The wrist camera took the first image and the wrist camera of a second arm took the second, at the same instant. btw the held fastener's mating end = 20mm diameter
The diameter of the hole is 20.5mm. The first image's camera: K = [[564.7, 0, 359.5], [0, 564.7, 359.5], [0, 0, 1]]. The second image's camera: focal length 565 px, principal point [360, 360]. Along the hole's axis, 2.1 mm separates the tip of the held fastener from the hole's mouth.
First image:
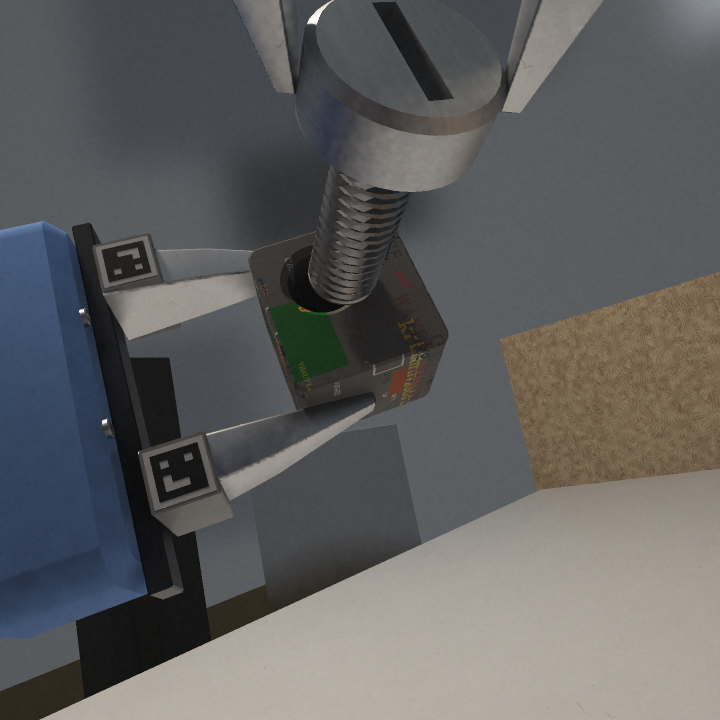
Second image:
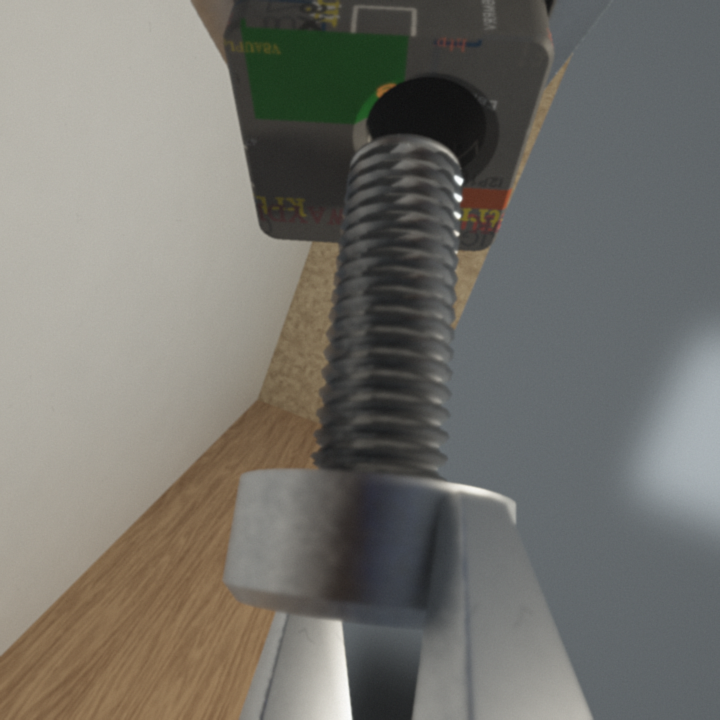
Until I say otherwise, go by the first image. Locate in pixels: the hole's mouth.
[322, 278]
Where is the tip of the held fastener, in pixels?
[341, 277]
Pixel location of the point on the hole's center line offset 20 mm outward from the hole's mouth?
[319, 235]
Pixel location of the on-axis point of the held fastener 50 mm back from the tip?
[383, 139]
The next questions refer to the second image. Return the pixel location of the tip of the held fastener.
[404, 171]
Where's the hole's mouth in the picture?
[424, 140]
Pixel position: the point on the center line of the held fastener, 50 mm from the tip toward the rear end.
[379, 457]
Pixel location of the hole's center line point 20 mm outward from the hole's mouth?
[423, 229]
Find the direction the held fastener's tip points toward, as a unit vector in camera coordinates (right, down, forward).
[0.10, -0.94, 0.34]
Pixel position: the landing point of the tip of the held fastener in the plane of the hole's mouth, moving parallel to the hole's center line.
[405, 163]
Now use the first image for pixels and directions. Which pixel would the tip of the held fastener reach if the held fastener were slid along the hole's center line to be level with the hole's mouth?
[341, 281]
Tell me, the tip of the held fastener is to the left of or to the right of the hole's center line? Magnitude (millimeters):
Right, 5.5 mm
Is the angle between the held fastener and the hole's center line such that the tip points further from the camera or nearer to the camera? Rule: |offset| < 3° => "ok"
ok
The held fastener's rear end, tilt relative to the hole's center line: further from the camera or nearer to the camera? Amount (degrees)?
Further, 1.5°
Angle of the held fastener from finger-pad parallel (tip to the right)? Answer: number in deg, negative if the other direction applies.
-10.4
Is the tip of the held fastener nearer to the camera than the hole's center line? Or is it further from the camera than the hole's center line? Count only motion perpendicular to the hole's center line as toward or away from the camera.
Nearer
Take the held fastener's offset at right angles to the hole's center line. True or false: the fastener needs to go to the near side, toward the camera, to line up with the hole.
False
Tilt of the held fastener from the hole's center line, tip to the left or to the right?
Left
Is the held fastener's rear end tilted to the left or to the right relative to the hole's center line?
Right
